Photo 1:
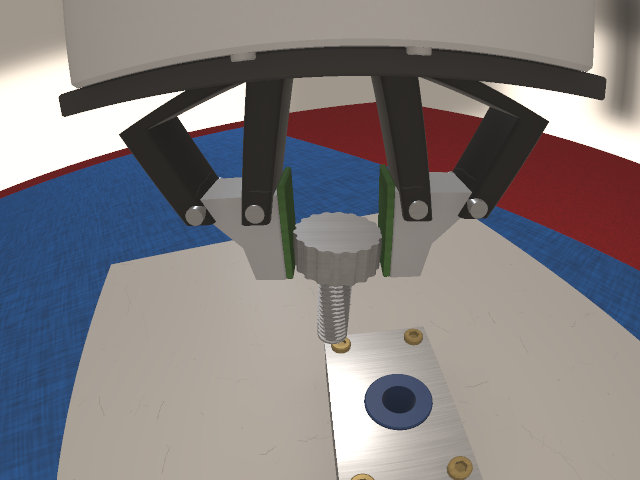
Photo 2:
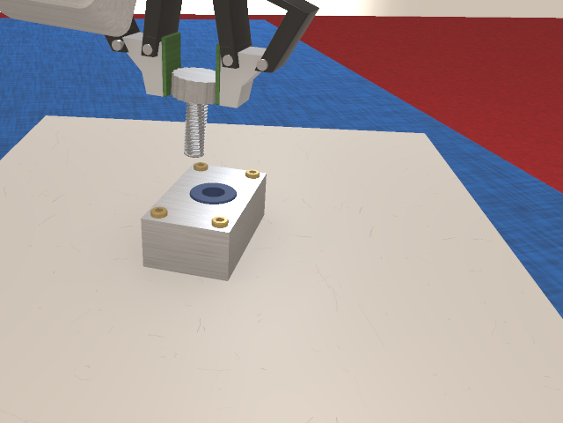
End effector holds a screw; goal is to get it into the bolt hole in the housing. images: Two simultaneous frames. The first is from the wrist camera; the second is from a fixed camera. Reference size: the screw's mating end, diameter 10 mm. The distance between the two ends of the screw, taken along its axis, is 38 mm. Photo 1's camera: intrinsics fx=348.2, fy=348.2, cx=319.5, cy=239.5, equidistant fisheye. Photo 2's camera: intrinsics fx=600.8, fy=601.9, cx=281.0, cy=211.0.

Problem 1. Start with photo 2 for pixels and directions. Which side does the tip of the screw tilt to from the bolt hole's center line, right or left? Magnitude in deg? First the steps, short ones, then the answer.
Tip at [193, 153]
30 mm back along its center line: [198, 92]
If it were straight, that would be at [193, 91]
The difference has a component of 4.4 px right
At about 2.23 px/mm, that's 4.4 / 2.23 = 2.0 mm
Its upper end leans asin(2.0 / 30) = 4° that way, so its tip points left
=> 4° left
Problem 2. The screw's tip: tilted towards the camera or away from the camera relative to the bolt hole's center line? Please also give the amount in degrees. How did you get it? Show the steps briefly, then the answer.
Tip at [193, 153]
30 mm back along its center line: [198, 92]
If it were straight, that would be at [193, 91]
The difference has a component of 0.4 px towards the camera
At about 0.61 px/mm, that's 0.4 / 0.61 = 0.7 mm
Its upper end leans asin(0.7 / 30) = 1° that way, so its tip points away from the camera
=> 1° away
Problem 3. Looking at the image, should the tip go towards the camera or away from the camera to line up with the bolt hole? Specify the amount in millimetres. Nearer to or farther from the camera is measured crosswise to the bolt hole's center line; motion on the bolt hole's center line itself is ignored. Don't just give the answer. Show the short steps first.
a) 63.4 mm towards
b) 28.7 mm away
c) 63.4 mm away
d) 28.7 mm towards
Photo 2: tip at [193, 153], bolt hole at [213, 192]
Photo 1: tip at [332, 334], bolt hole at [399, 399]
Let g be the gap along the axis, d the offset away from photo 2's camera, and s the offset to the right in photo 2
s ≈ -8.9 mm
In photo 2 it looks 17.9 mm out along the axis: 0.91 g + 0.42 d + 0.01 s = 17.9
In photo 1 it looks -25.4 mm across the axis (right is positive): -0.65 d + 0.76 s = -25.4
Solving: g = 6.5 mm, d = 28.7 mm
=> d
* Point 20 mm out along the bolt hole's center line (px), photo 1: [407, 355]
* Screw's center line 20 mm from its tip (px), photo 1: [335, 285]
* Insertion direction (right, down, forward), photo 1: [0.05, 0.87, 0.49]
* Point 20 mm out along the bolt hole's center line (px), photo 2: [213, 149]
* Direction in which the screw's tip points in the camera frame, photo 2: [-0.13, 0.88, 0.46]
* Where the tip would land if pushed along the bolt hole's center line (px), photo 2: [193, 166]
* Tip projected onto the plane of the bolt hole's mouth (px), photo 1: [332, 347]
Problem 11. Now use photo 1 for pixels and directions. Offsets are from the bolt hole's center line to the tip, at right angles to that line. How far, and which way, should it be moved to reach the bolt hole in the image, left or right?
22.1 mm right
